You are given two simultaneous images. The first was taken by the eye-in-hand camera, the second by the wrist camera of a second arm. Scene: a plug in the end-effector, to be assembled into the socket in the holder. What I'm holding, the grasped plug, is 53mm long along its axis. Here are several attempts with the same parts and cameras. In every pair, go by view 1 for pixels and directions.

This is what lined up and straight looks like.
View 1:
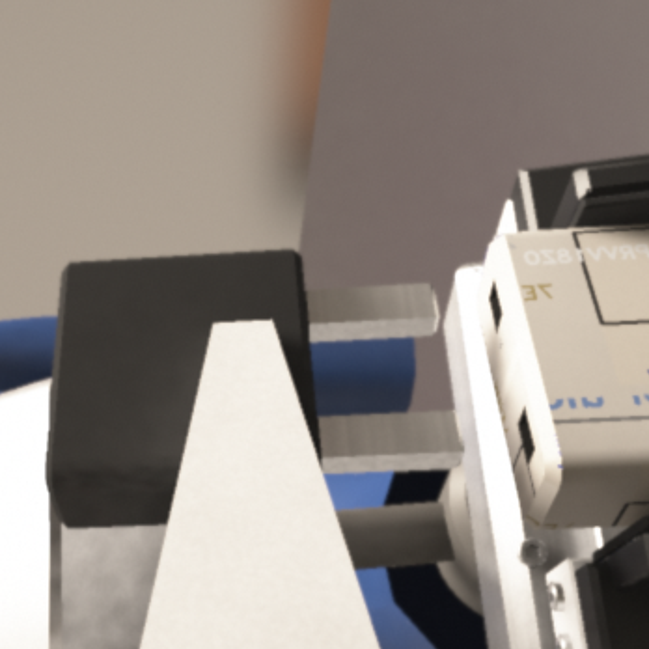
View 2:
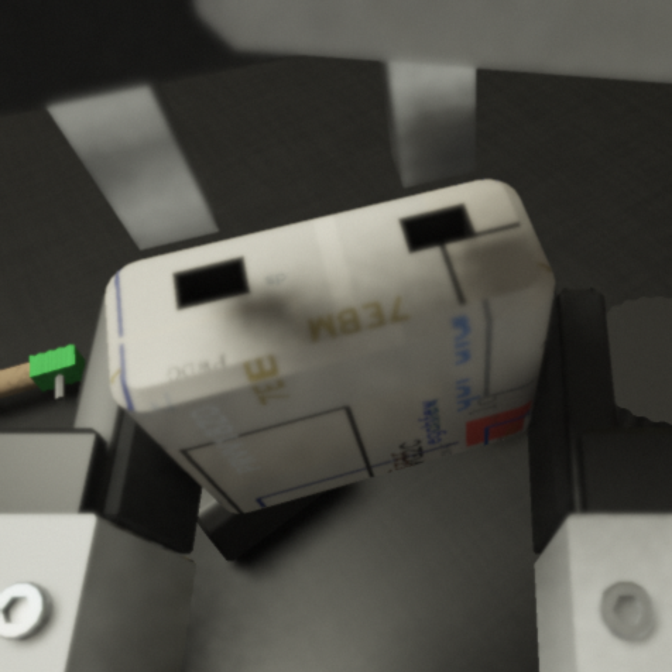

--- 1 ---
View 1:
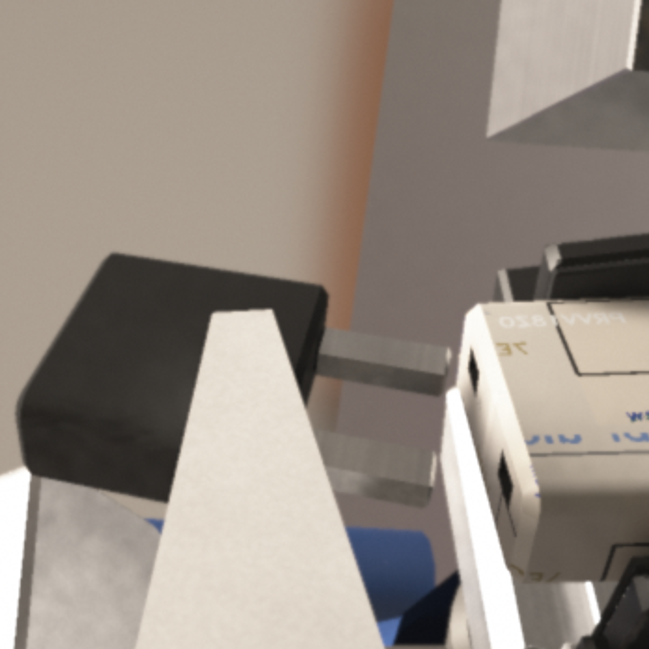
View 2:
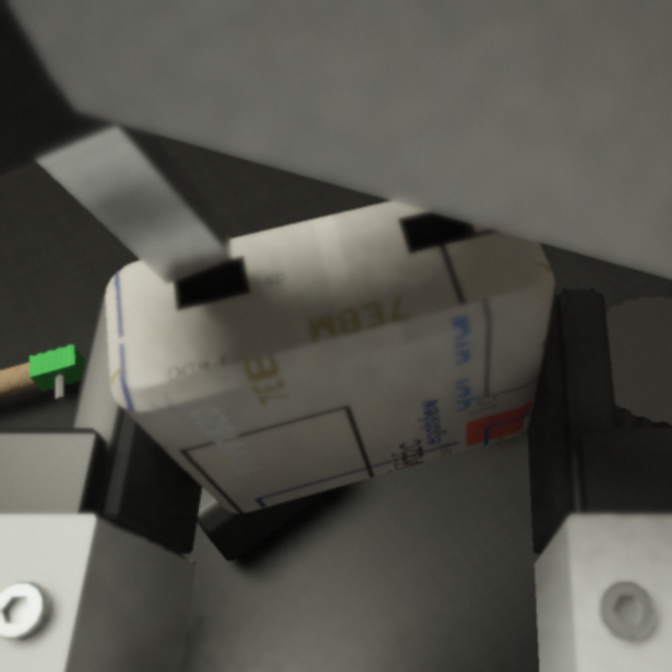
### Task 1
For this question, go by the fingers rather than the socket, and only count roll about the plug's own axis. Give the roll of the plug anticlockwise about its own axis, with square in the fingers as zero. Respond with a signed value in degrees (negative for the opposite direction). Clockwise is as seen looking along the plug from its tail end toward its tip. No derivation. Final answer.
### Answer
14
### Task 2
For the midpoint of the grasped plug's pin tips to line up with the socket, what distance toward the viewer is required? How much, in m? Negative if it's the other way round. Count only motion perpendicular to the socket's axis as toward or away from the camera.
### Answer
0.0000
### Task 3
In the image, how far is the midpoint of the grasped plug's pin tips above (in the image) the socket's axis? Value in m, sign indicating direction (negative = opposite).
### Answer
0.0000
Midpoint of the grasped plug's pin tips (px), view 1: [440, 423]
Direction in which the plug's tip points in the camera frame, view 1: [0.96, 0.19, -0.20]

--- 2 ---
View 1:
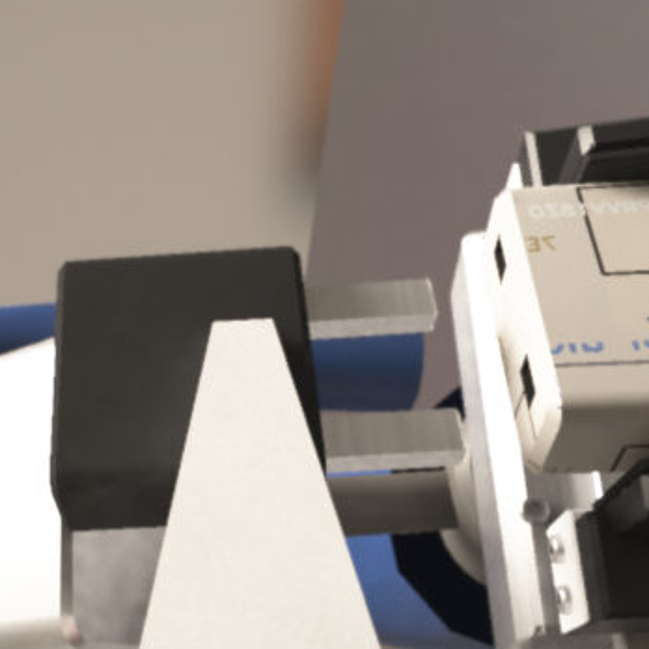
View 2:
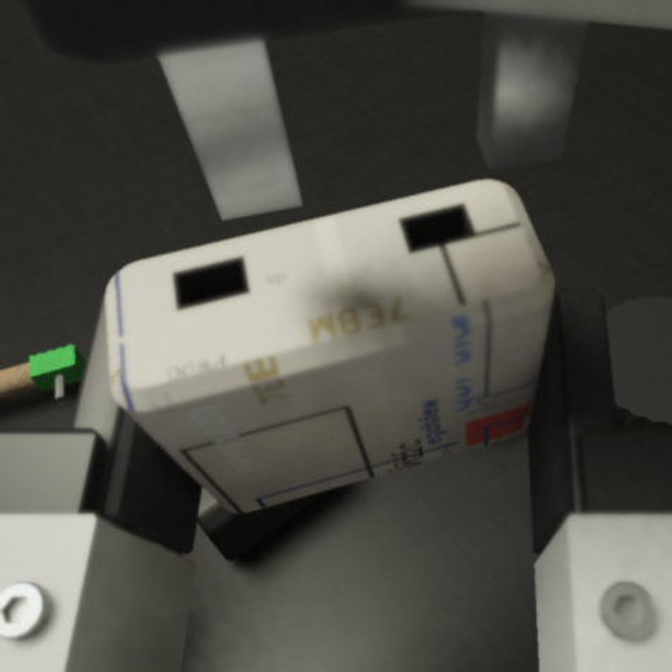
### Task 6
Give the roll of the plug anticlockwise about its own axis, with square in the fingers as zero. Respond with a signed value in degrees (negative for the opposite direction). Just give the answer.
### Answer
-2
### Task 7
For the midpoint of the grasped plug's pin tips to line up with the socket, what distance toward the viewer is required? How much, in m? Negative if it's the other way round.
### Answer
-0.0035
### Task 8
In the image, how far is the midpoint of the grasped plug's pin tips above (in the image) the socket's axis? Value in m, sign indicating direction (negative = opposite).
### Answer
-0.0064
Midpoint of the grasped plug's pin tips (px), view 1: [445, 367]
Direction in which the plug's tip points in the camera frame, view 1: [1.00, -0.06, -0.04]

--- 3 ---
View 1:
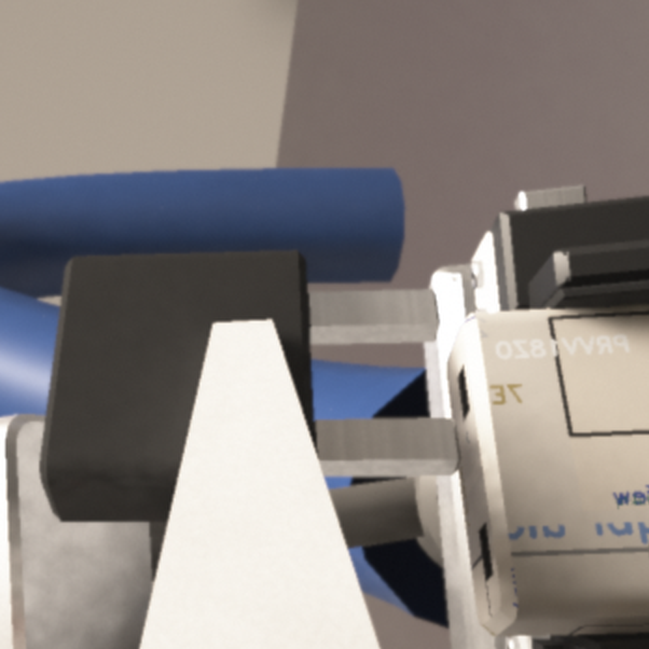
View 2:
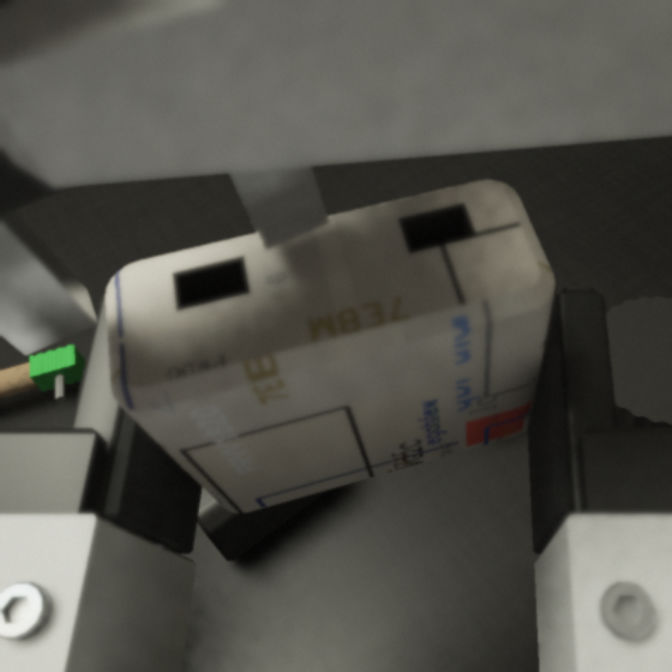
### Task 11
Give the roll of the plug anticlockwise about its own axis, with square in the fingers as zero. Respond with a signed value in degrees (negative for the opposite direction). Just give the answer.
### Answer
0
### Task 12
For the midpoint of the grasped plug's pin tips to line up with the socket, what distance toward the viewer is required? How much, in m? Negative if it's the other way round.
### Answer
0.0047
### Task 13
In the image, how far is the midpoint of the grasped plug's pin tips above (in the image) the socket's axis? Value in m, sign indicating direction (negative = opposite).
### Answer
0.0123
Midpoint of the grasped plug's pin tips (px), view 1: [446, 378]
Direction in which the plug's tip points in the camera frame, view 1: [1.00, -0.01, -0.08]

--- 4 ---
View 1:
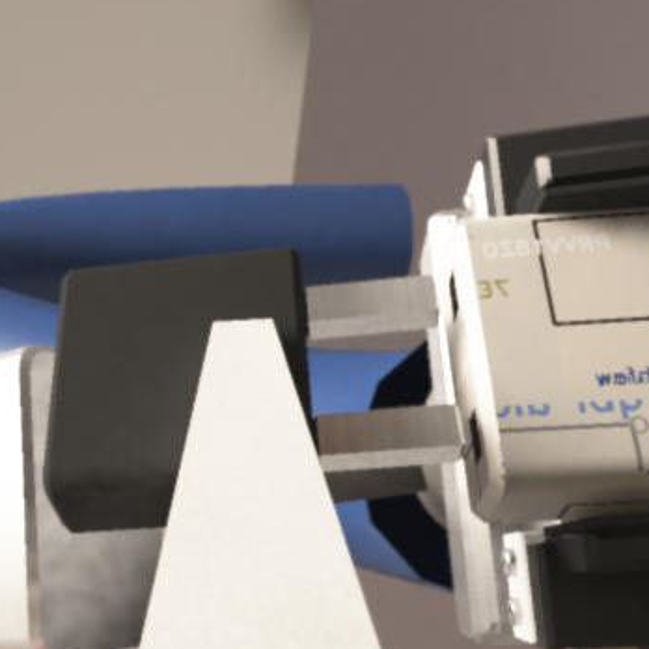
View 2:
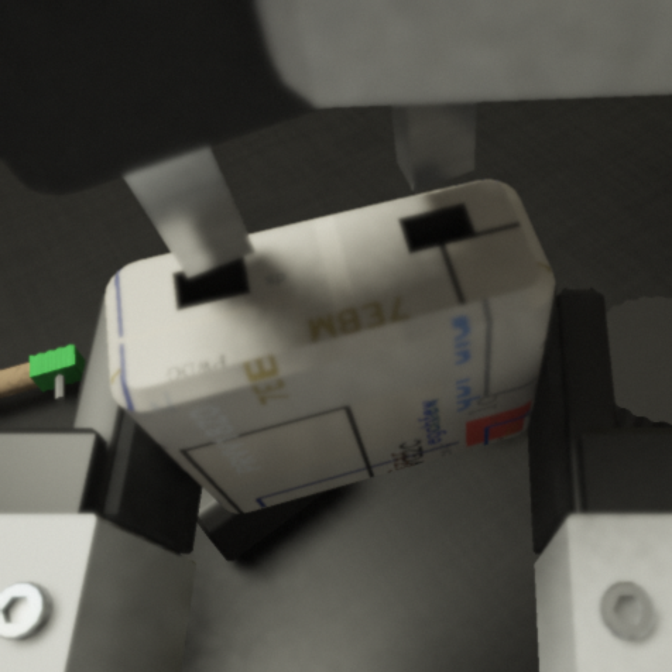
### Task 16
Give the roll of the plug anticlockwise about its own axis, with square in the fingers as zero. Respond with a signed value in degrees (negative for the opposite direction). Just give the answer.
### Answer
0
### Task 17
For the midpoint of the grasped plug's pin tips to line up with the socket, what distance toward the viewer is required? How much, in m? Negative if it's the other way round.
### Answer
-0.0033
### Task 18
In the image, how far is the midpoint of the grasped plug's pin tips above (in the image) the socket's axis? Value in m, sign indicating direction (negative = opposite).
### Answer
0.0002
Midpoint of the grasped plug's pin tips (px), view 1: [448, 363]
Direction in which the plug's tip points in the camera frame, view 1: [0.99, -0.08, -0.14]
